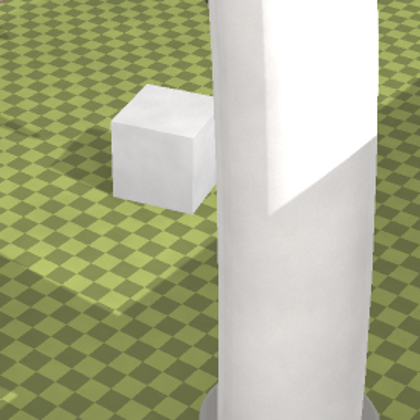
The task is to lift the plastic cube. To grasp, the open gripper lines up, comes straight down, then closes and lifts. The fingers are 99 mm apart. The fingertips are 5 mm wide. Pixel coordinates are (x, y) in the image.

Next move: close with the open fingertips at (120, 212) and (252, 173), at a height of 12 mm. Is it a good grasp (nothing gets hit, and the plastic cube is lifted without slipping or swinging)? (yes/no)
no
